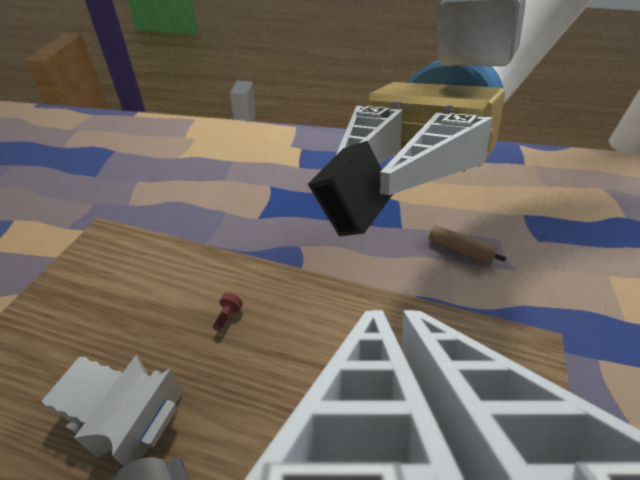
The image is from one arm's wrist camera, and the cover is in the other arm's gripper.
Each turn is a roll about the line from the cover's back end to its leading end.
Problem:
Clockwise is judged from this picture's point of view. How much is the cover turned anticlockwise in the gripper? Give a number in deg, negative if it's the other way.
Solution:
24.3
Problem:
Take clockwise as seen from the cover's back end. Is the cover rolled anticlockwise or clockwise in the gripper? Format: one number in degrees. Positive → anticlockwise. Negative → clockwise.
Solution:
-24.3
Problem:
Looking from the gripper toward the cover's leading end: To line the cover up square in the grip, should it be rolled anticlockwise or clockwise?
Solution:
anticlockwise
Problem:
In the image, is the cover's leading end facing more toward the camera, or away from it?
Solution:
toward
